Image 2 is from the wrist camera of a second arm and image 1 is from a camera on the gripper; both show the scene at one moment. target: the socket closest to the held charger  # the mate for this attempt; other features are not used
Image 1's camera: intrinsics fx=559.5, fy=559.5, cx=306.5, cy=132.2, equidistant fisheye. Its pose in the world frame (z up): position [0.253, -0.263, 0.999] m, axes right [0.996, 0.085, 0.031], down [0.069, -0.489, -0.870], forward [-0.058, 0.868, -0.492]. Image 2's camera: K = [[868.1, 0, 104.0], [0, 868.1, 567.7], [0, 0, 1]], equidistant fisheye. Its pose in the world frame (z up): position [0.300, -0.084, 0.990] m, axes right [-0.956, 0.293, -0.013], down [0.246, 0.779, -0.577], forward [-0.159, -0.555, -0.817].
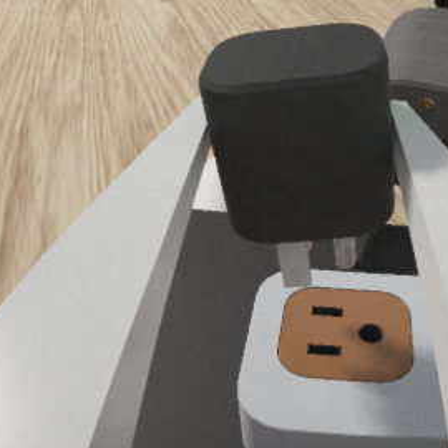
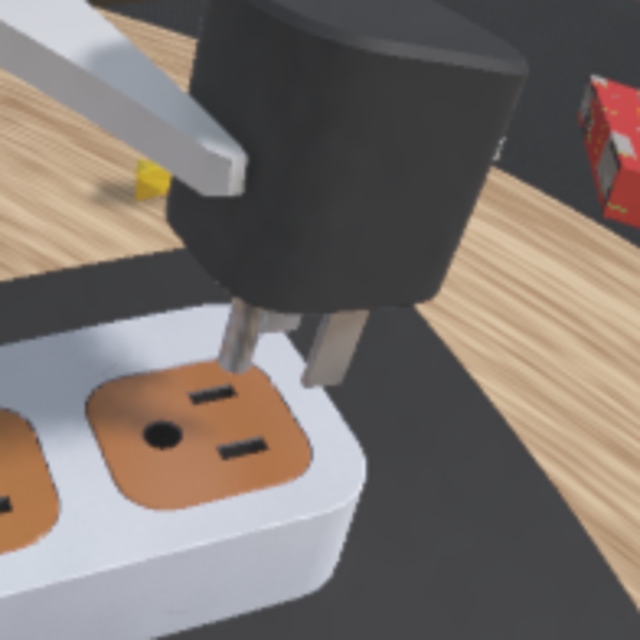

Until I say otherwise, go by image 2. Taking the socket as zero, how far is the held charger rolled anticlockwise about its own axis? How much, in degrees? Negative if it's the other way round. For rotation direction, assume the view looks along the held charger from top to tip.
4.4

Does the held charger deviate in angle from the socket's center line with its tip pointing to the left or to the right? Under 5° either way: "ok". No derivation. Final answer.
Left

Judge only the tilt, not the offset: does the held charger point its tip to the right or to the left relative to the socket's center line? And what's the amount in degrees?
7.2° left

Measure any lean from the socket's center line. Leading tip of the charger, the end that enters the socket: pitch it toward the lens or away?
Away

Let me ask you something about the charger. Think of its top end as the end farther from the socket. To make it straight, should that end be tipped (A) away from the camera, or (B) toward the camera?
B

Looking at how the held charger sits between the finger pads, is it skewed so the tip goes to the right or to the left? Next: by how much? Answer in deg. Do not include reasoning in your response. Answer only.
8.4° left
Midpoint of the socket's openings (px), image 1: [346, 331]
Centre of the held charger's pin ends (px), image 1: [320, 265]
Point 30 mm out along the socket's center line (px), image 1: [357, 239]
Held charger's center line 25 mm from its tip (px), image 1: [309, 176]
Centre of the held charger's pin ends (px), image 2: [268, 360]
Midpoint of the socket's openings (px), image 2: [197, 426]
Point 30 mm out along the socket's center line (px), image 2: [211, 272]
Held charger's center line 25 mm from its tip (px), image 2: [315, 210]
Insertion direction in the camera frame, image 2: [0.01, 0.58, 0.82]
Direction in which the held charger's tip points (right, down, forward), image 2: [-0.12, 0.61, 0.78]
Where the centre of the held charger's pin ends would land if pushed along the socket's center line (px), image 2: [254, 441]
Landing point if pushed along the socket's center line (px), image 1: [317, 313]
